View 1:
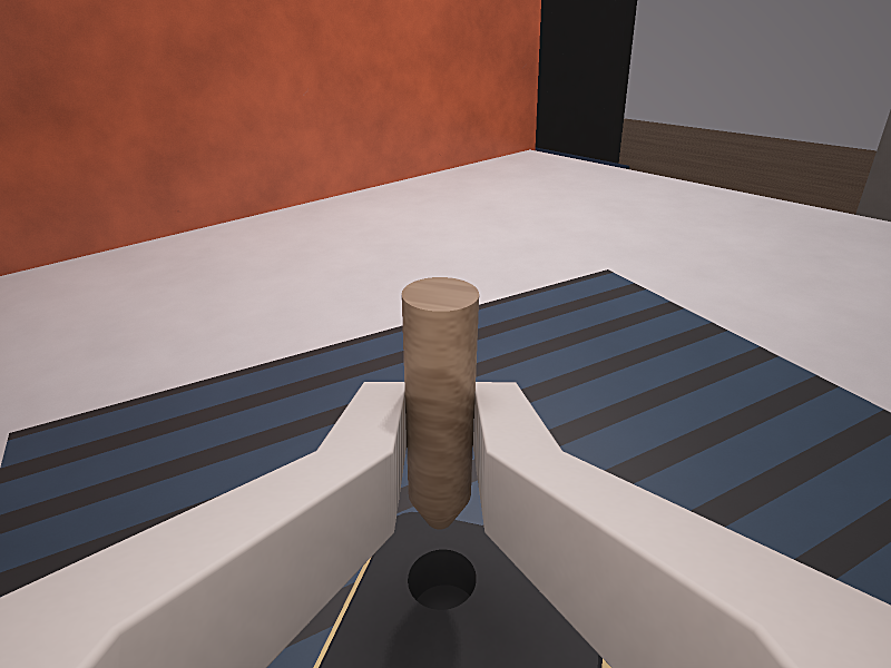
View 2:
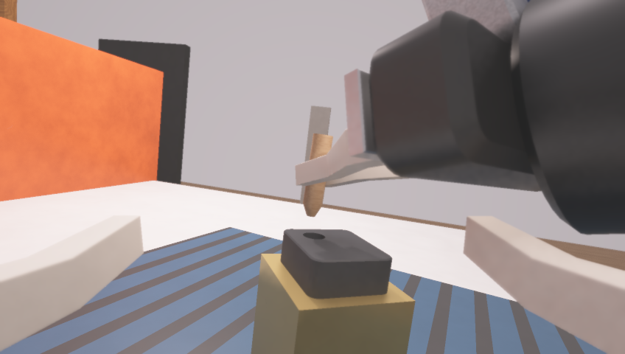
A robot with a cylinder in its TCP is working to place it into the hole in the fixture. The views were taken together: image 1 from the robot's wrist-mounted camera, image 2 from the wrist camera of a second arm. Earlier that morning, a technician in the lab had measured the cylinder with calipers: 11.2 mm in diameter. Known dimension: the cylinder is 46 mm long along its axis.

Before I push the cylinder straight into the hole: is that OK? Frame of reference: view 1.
No. Swing the cylinder's tail end 2° left, pivoting on its bottom. Shift the cylinder 4.9 mm toward the camera. Then slide it straight in.
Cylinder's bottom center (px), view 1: [439, 518]
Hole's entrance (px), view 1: [442, 578]
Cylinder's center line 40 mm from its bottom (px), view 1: [440, 330]
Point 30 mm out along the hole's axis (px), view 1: [434, 455]
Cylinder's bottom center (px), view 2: [310, 215]
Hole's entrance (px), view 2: [314, 235]
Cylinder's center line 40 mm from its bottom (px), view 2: [321, 146]
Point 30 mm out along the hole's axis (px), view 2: [320, 183]
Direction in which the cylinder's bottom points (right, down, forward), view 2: [-0.15, 0.98, 0.10]
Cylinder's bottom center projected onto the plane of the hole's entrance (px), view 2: [308, 233]
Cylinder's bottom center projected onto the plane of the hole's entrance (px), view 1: [441, 555]
